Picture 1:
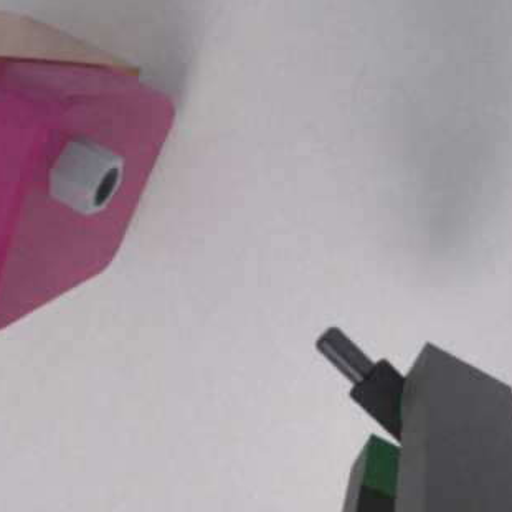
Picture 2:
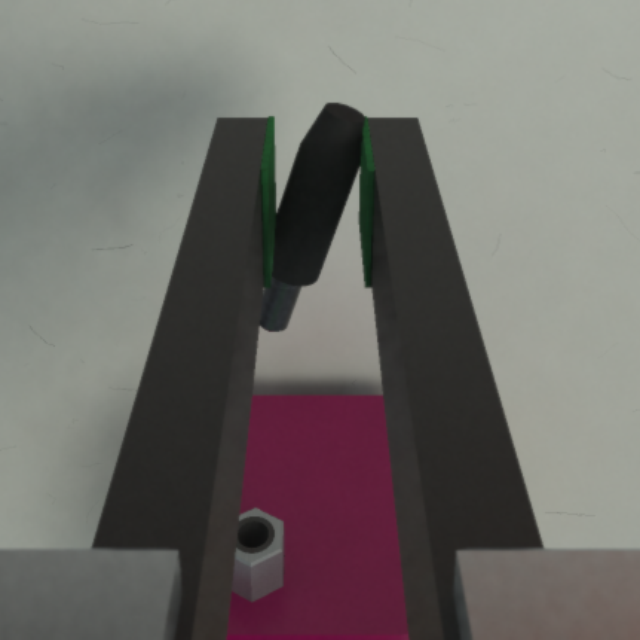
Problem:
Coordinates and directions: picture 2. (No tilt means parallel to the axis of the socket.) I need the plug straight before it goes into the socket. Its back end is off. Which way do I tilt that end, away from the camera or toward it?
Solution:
Away from the camera.
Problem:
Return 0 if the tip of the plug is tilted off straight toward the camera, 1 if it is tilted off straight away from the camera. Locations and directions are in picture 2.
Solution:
1
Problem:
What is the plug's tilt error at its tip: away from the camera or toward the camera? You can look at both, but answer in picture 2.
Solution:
The tip is off by 1.6° away from the camera.
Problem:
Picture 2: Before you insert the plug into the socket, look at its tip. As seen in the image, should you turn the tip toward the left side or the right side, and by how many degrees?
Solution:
The right side, 17.4 degrees
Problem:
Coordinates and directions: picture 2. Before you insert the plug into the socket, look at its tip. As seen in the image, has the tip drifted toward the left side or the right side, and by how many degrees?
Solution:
The left side, 17.4 degrees
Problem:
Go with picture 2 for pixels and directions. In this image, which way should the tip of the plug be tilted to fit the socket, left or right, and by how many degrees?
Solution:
Right, 17.4 degrees
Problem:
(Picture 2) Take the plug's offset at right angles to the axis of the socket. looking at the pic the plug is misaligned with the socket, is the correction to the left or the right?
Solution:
to the left
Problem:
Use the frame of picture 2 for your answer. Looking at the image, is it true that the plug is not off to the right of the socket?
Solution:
No
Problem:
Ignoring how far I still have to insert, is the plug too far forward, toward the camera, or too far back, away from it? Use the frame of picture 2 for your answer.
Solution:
It's too far forward.
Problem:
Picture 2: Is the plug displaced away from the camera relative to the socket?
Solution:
No
